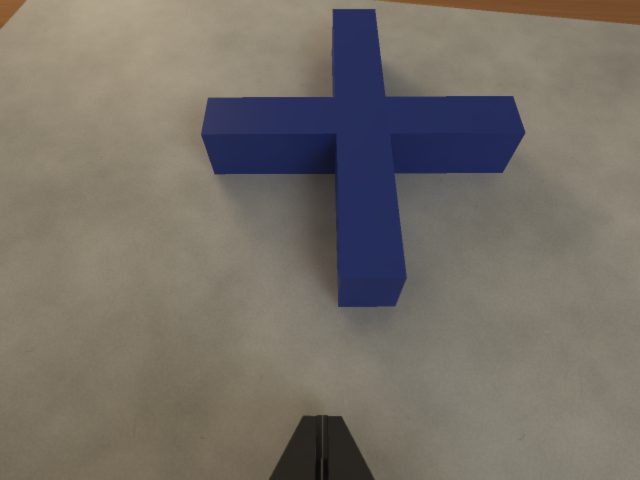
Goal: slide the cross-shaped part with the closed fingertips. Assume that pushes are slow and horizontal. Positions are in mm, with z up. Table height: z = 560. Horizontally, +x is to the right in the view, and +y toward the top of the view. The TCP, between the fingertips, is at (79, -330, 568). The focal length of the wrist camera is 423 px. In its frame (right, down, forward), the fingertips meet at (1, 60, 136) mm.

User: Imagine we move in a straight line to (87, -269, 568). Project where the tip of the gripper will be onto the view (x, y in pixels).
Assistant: (341, 258)

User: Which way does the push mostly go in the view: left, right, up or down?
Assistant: up

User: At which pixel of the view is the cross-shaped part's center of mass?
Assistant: (359, 136)

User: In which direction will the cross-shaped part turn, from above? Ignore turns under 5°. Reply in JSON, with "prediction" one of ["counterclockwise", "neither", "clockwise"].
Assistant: {"prediction": "neither"}
